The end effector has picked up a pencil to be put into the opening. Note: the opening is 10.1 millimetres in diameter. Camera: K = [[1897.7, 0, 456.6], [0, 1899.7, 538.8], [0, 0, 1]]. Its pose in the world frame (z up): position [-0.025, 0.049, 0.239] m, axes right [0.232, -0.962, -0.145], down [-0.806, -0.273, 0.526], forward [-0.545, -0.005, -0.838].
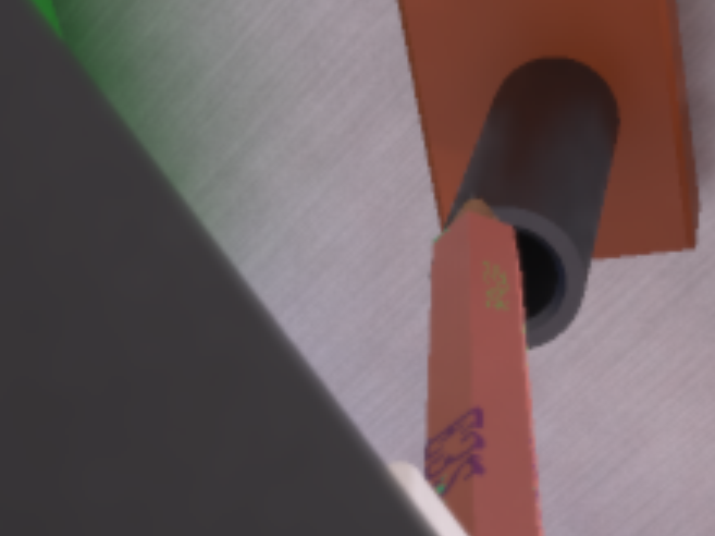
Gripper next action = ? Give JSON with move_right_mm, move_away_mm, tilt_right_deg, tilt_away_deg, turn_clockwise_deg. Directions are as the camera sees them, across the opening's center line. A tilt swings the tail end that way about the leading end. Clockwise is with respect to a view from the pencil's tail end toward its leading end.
{"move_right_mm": 5.6, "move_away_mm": 7.4, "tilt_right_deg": -7, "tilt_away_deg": 7, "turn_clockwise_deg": 0}

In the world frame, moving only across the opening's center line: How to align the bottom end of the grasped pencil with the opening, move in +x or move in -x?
-x

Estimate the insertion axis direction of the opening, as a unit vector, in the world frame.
[0.00, 0.00, -1.00]

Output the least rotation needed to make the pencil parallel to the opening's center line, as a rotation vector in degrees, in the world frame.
[-7, -7, 0]
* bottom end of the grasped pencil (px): [474, 198]
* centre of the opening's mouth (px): [507, 280]
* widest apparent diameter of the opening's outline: 100 px
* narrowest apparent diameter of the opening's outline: 91 px
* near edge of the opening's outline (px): [522, 236]
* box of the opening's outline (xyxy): [457, 234, 556, 326]
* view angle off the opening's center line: 25 deg
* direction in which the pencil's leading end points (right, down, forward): [0.00, -0.46, 0.89]

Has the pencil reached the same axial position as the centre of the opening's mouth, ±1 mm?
yes
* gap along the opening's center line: 0.2 mm
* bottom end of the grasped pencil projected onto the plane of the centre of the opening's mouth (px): [475, 197]
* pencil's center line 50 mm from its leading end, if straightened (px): [385, 443]
